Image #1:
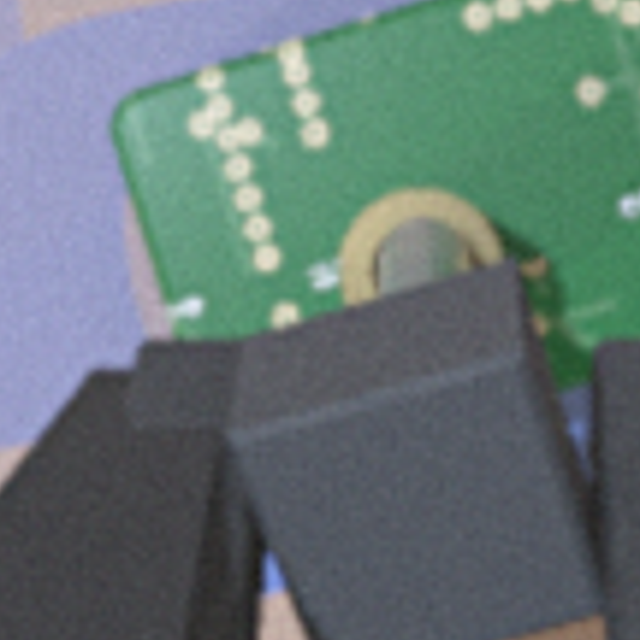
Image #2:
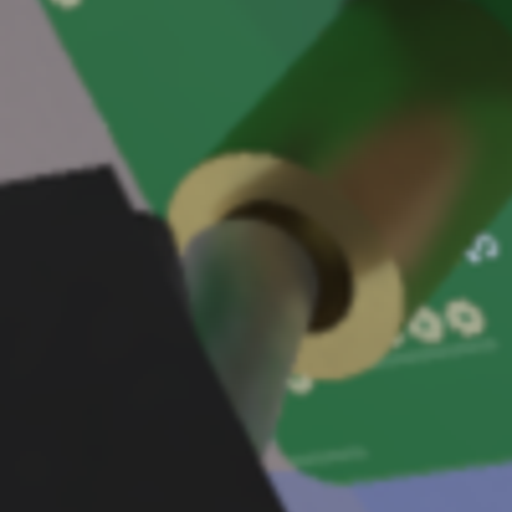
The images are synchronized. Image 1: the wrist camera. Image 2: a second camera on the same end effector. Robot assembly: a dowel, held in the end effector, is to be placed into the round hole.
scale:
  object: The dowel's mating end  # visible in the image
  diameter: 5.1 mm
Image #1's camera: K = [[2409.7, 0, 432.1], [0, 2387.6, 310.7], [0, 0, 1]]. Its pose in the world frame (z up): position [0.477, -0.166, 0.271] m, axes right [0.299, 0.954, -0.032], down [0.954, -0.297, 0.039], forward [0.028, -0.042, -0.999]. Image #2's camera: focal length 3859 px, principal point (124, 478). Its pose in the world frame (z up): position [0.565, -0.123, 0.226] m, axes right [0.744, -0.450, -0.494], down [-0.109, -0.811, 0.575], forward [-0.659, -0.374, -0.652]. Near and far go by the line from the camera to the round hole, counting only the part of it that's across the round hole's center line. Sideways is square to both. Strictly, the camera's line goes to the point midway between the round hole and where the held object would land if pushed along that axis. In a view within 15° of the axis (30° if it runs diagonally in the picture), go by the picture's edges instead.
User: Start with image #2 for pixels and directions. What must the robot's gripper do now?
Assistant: Swing the dowel's rear end 12.0° left and 14.2° farther from the camera, pivoting on its leading end. Shift the dowel 0.8 mm right. Then guide it straight in.
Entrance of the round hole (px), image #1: (420, 270)
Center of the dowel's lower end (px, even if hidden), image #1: (424, 254)
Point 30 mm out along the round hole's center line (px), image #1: (397, 284)
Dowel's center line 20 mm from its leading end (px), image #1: (422, 384)
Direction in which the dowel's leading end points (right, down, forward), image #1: [0.00, -0.35, 0.94]
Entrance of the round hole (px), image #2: (283, 268)
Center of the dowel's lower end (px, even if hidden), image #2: (249, 272)
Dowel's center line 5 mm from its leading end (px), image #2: (223, 347)
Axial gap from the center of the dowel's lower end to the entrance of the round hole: 0.8 mm
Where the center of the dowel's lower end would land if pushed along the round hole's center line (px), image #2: (259, 260)
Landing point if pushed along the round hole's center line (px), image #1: (424, 254)
